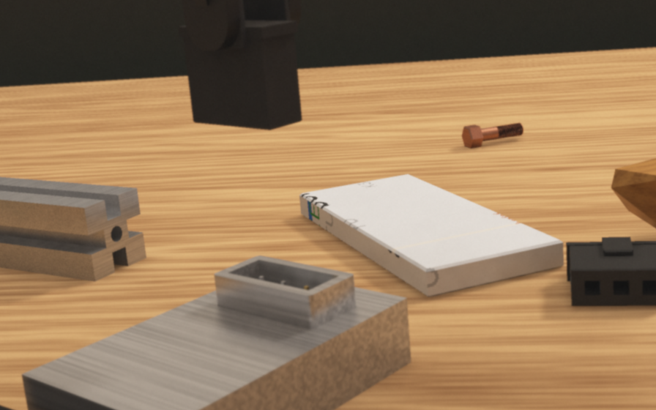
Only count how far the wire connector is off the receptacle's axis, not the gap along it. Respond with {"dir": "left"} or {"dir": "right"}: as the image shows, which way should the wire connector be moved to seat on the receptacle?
{"dir": "right"}
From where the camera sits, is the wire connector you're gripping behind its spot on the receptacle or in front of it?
Behind
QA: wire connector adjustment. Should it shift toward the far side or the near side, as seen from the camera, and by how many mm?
Near side, 3.2 mm
